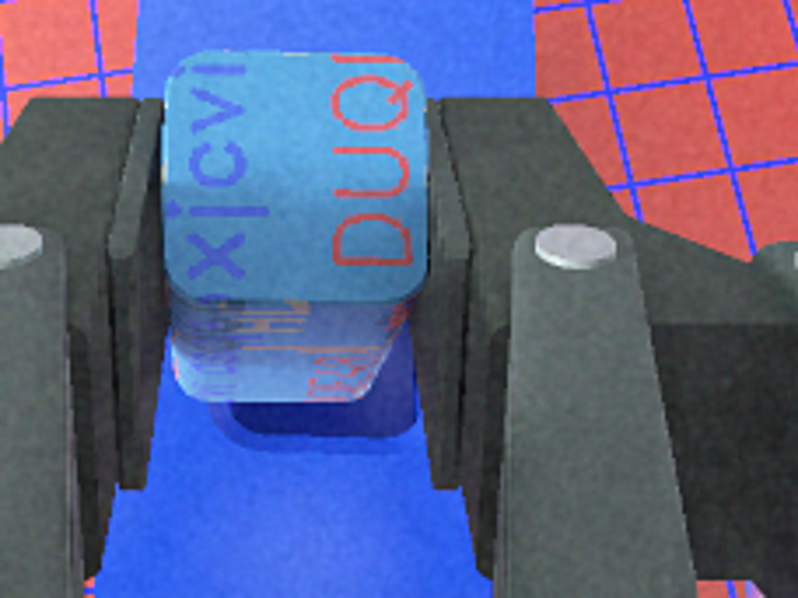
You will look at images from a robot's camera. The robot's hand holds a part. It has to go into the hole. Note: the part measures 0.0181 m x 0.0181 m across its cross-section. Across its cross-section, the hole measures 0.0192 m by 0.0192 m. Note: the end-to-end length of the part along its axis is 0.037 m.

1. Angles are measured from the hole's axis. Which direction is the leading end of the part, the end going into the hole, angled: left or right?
left
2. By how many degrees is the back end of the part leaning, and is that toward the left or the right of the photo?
4°, toward the right.
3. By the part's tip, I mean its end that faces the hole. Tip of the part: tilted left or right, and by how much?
Left by 4°
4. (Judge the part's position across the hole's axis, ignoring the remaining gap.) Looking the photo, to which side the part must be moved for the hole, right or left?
Right
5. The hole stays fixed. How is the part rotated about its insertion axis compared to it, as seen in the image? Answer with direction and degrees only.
counterclockwise 2 degrees
